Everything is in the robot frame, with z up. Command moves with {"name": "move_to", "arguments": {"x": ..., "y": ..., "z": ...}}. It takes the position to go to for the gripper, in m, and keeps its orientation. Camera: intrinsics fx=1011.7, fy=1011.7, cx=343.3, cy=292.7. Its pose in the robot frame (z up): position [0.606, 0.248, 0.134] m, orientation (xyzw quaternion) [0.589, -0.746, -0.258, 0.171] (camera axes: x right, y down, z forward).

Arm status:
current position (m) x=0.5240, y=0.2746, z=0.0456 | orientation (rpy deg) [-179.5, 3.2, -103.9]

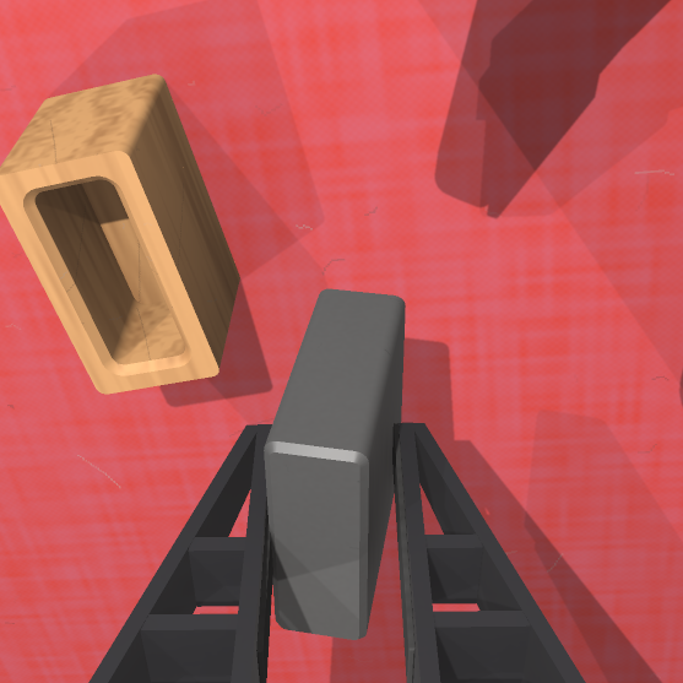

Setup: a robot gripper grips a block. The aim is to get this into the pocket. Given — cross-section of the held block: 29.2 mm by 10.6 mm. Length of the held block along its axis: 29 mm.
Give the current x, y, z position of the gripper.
x=0.5240, y=0.2746, z=0.0456
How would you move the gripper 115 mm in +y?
{"name": "move_to", "arguments": {"x": 0.5240, "y": 0.3896, "z": 0.0456}}
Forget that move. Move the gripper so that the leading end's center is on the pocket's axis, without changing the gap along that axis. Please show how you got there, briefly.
Now at x=0.5240, y=0.2746, z=0.0456
Move by x=0.0142, y=0.0322, z=0.0000
x: 0.5240 + 0.0142 = 0.5382
y: 0.2746 + 0.0322 = 0.3068
z: 0.0456 + 0.0000 = 0.0456
=> {"name": "move_to", "arguments": {"x": 0.5382, "y": 0.3068, "z": 0.0456}}
